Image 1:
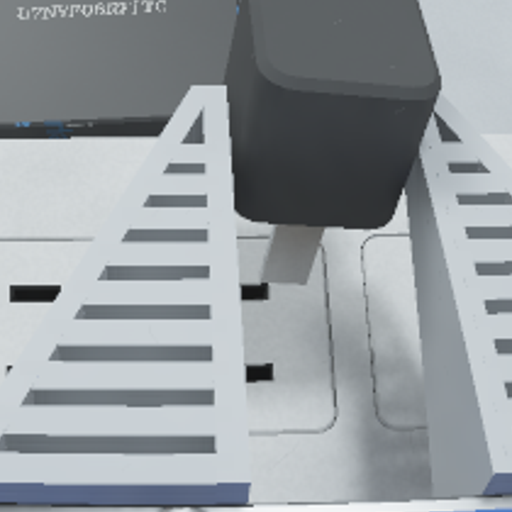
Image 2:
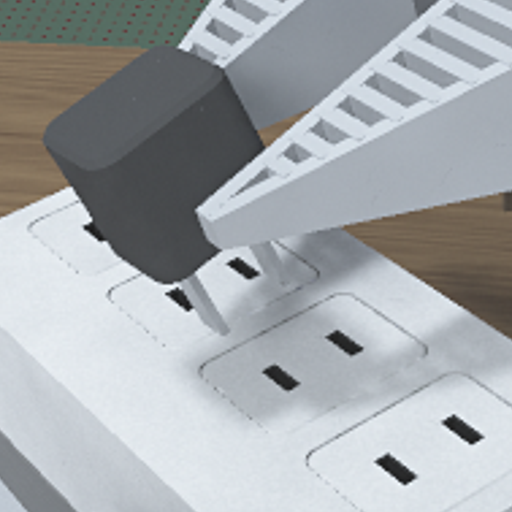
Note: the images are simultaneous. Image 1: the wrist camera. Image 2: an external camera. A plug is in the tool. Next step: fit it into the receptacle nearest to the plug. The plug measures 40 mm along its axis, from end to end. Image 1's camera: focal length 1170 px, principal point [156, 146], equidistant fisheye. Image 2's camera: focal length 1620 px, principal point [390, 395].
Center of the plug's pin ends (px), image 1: [278, 245]
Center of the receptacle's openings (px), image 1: [245, 332]
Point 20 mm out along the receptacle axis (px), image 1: [254, 272]
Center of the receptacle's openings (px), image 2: [313, 360]
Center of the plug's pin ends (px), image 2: [248, 303]
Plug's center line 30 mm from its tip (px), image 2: [160, 153]
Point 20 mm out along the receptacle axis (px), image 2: [294, 258]
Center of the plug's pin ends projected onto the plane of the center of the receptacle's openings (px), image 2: [261, 369]
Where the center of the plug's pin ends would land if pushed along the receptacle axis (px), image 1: [270, 285]

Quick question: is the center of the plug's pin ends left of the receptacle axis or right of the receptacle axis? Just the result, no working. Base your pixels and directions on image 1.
Right

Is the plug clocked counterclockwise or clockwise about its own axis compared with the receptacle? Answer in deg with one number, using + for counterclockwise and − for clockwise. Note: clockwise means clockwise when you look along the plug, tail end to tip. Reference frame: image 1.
-0.5

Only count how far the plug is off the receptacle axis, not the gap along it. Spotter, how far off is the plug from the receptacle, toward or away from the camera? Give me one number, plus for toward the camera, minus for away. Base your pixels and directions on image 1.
-8.0 mm

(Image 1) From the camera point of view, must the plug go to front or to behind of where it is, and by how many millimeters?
To front, 8.0 mm

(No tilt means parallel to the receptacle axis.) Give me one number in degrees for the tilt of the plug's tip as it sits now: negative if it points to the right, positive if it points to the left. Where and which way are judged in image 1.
+4.2°

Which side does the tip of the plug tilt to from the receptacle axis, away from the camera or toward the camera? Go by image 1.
Toward

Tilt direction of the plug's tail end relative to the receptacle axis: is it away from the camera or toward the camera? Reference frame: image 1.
Away
